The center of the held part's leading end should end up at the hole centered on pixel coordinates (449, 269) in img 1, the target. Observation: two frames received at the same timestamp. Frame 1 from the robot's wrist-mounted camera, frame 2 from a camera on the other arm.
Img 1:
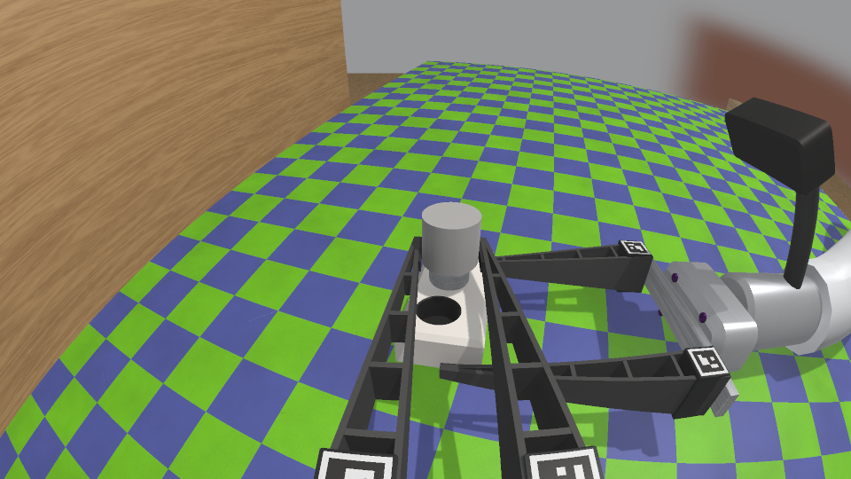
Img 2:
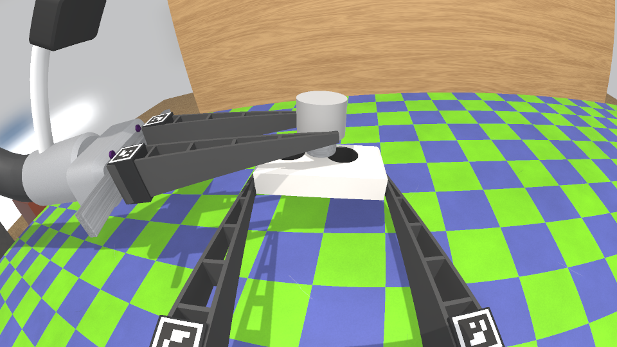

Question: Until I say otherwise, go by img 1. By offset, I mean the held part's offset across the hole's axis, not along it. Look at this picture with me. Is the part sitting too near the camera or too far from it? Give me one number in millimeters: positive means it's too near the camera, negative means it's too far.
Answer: +12.5 mm
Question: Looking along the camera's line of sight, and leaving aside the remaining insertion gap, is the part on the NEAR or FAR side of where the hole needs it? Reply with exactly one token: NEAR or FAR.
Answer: NEAR
